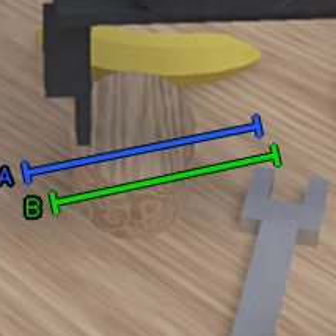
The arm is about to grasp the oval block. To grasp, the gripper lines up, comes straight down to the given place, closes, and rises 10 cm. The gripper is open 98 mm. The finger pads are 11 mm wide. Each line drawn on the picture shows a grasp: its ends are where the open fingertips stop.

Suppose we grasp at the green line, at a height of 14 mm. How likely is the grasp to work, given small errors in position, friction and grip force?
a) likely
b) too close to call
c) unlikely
a
